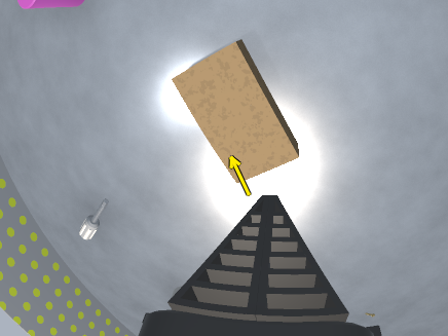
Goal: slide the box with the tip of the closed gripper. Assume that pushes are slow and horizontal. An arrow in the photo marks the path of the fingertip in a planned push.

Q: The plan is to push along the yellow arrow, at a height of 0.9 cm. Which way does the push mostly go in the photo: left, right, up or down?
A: up

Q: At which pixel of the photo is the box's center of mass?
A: [238, 114]

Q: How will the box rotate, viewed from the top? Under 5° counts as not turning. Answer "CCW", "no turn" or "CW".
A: CW
